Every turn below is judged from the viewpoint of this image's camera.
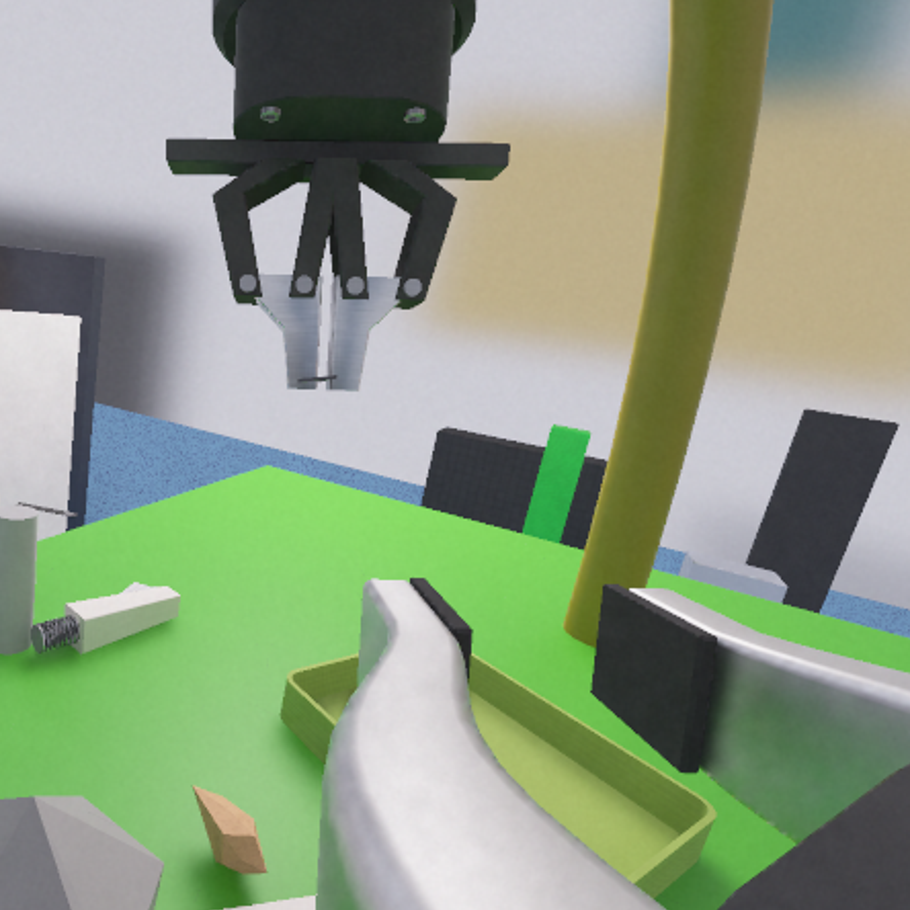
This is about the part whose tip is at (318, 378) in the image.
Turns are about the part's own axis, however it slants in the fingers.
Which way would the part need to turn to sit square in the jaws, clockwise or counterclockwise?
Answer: clockwise
